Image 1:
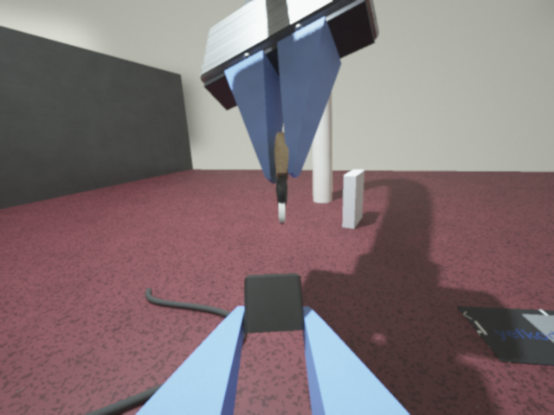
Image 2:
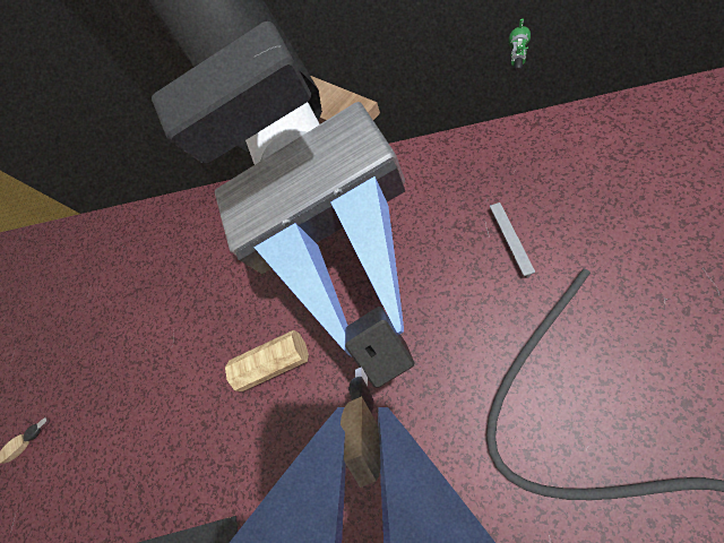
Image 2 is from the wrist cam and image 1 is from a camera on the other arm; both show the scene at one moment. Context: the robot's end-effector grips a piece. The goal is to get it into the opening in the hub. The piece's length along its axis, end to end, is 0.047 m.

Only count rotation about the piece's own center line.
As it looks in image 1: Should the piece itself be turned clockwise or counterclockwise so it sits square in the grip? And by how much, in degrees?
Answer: Counterclockwise, 26°

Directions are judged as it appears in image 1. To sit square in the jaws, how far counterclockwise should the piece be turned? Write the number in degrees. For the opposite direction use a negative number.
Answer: 26

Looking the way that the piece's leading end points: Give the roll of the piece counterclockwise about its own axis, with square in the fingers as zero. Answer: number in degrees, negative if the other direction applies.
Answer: 26

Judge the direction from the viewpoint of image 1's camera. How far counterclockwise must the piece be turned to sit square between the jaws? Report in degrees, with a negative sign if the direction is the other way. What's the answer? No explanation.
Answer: 26

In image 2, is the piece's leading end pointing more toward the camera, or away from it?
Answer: Away

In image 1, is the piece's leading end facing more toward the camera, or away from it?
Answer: Toward
